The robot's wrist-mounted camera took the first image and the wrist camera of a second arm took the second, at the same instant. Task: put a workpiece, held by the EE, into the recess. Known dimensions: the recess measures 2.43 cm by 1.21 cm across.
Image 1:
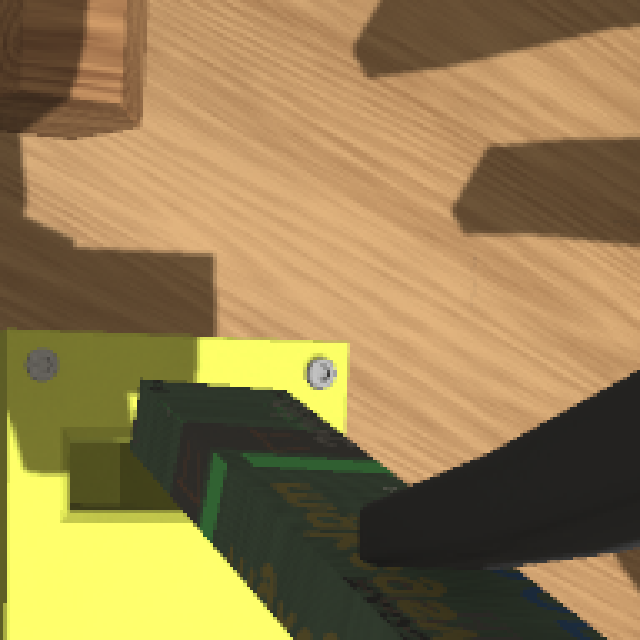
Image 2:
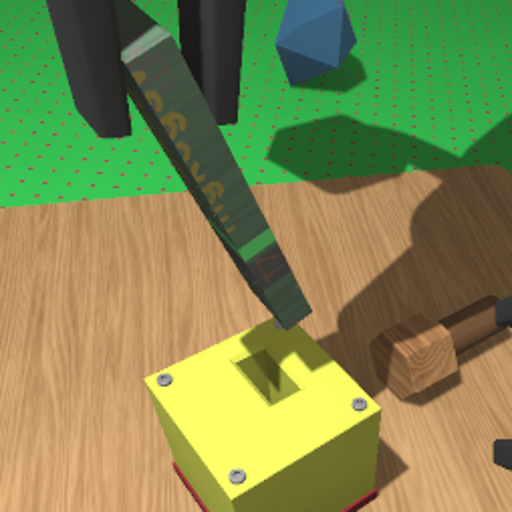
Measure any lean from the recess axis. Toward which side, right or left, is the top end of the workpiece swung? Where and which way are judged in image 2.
left
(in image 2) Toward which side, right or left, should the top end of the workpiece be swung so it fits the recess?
right
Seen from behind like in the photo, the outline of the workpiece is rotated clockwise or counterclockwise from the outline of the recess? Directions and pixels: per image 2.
clockwise
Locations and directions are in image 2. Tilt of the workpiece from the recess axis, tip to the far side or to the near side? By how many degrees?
8° to the far side
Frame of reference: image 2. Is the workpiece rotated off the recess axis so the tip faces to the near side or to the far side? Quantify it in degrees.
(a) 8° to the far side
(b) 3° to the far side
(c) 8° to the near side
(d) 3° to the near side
a
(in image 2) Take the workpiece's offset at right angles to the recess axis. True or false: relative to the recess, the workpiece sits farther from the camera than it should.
True
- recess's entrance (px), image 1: (142, 475)
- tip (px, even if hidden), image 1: (206, 417)
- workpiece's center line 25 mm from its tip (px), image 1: (266, 473)
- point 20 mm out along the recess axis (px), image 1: (183, 477)
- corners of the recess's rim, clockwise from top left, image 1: (72, 437), (211, 439), (209, 512), (71, 512)
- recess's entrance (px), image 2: (267, 372)
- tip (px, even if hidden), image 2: (282, 302)
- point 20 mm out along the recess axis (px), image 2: (261, 332)
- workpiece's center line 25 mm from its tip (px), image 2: (252, 250)
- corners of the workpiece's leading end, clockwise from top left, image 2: (255, 292), (276, 277), (310, 313), (288, 329)
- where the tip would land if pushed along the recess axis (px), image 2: (287, 362)
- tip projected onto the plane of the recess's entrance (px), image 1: (144, 422)
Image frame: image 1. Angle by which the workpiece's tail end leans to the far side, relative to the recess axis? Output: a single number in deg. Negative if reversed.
-2
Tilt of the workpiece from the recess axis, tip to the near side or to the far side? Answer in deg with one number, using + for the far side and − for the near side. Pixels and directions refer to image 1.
2
